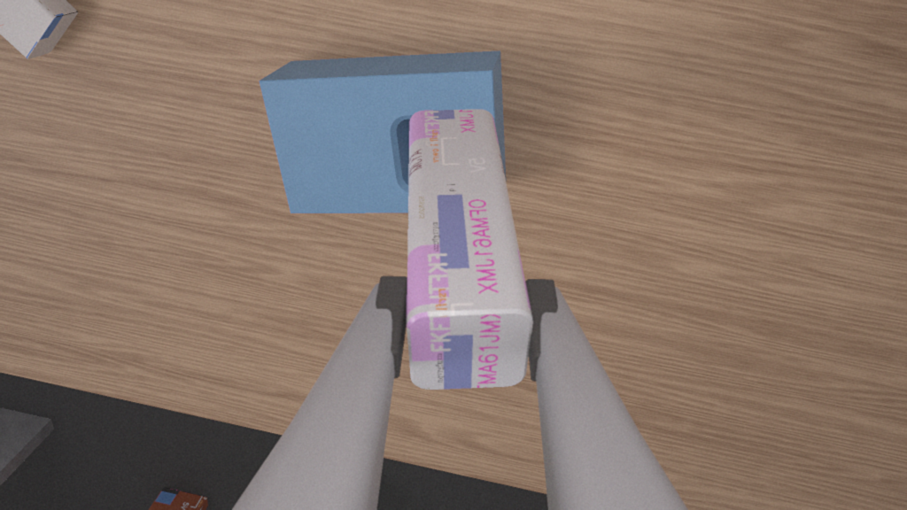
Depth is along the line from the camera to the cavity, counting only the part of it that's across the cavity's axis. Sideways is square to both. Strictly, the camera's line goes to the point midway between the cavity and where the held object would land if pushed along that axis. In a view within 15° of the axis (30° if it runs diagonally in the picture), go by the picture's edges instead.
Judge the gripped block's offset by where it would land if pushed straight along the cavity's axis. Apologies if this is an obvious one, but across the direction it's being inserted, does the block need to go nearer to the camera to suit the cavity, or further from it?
further
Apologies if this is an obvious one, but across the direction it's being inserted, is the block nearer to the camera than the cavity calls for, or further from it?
nearer
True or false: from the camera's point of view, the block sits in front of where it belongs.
True
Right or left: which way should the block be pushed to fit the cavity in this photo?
It should be pushed to the left.
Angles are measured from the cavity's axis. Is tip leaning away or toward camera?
toward
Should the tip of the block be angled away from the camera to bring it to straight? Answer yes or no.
yes
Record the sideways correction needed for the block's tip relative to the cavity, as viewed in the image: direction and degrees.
Right, 15°
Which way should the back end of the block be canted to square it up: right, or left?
It should be canted left.
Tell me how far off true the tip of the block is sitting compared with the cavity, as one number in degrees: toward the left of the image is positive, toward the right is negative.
15°
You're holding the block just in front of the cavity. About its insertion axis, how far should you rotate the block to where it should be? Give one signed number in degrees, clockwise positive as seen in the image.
-5°
